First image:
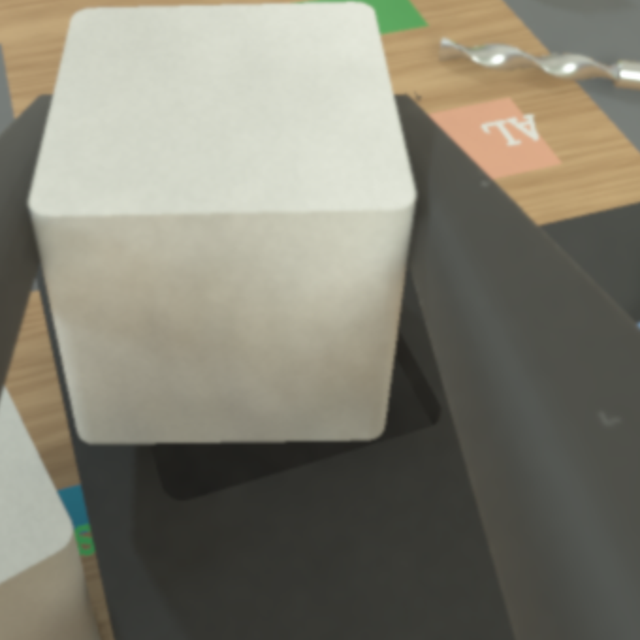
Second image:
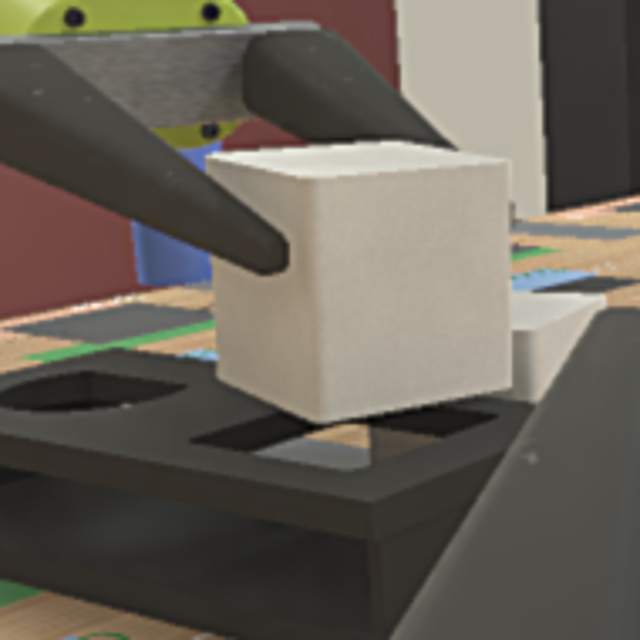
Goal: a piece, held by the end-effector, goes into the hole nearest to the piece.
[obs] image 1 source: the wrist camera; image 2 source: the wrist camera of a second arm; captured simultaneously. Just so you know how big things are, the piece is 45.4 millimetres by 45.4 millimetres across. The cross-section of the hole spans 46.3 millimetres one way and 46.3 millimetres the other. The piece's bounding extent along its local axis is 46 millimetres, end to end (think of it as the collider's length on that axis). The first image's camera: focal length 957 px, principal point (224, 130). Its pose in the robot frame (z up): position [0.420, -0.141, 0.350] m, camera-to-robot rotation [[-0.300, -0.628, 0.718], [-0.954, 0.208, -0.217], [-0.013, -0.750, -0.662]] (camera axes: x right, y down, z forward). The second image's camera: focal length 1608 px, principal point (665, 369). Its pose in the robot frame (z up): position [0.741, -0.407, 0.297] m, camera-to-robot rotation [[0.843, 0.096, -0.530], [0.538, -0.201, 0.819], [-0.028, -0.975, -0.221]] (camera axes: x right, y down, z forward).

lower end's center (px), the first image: (230, 319)
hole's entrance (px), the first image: (263, 343)
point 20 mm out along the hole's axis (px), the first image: (265, 266)
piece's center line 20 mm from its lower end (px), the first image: (226, 233)
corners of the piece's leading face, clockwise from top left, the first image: (105, 224), (354, 219), (386, 439), (75, 444)
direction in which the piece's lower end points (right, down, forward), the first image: [0.03, 0.78, 0.63]
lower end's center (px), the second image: (364, 381)
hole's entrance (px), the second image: (346, 428)
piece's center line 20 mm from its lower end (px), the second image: (361, 286)
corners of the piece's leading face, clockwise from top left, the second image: (213, 376), (402, 346), (518, 386), (318, 424)
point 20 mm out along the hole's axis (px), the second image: (339, 332)
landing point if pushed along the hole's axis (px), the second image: (367, 421)
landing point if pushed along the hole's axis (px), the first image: (230, 350)

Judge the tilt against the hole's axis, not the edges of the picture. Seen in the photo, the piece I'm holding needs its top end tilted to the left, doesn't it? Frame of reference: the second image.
Yes

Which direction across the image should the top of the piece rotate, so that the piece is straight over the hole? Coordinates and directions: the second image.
Left

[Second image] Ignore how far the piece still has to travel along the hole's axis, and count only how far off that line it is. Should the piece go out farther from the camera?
No

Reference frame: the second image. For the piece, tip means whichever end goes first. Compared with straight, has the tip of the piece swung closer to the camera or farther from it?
farther

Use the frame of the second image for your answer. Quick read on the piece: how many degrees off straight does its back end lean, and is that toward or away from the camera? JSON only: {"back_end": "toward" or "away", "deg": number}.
{"back_end": "toward", "deg": 2}

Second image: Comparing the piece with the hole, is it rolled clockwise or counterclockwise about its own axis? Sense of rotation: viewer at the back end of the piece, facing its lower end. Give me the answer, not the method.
clockwise

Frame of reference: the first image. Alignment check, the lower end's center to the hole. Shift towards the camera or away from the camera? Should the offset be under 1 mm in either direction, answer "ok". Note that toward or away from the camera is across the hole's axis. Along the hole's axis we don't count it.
away

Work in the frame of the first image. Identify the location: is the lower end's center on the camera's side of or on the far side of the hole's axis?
camera's side
